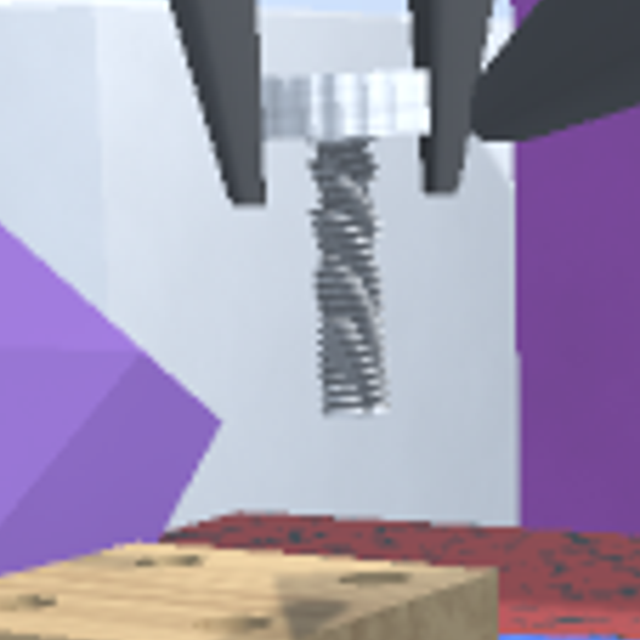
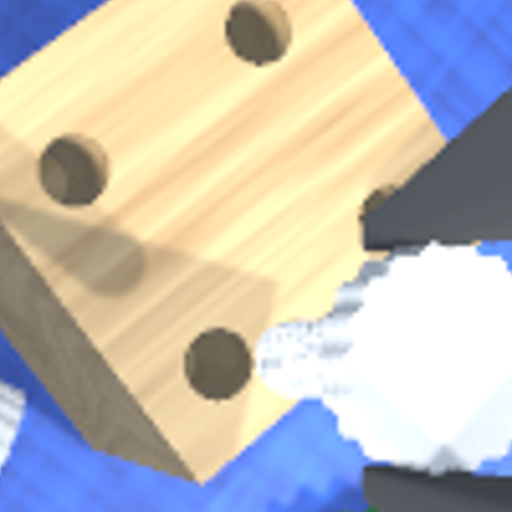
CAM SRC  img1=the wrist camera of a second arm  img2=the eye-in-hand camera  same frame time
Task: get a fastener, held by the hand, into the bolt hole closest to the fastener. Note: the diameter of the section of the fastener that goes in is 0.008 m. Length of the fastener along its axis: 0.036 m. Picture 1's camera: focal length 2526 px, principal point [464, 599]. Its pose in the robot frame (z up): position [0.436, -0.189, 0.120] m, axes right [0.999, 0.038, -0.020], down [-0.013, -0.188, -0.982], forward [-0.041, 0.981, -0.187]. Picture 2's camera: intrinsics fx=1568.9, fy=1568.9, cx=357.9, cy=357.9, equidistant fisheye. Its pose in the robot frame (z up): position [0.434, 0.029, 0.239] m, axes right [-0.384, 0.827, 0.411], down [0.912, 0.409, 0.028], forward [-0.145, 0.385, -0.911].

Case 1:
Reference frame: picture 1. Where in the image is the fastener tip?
[355, 412]
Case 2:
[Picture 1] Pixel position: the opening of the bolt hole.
[375, 578]
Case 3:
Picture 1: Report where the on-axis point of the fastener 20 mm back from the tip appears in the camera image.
[345, 227]
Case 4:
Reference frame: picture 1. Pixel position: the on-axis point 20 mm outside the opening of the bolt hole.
[370, 397]
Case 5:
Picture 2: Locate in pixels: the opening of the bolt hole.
[218, 364]
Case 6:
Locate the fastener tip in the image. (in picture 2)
[289, 358]
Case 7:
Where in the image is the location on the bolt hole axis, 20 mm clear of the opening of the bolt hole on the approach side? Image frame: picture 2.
[282, 370]
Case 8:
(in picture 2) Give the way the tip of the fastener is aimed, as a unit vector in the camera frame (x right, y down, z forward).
[-0.41, 0.00, 0.91]
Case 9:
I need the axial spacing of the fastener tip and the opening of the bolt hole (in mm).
18
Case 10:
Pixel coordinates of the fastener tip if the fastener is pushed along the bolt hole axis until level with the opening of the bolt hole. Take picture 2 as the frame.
[230, 353]
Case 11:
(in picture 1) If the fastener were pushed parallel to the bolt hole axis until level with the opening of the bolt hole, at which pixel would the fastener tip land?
[360, 577]
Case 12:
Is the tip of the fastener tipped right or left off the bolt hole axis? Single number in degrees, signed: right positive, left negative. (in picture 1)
1.5
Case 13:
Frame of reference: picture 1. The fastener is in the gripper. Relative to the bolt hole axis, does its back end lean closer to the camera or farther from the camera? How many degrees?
0.6° closer
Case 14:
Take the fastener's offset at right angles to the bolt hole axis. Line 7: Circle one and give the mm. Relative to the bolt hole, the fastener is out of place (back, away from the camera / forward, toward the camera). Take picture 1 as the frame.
Back, away from the camera, 1 mm
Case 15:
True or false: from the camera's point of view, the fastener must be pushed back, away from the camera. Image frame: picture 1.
False
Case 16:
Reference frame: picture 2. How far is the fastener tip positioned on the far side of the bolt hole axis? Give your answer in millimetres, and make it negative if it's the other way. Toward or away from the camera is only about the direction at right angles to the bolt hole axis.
1
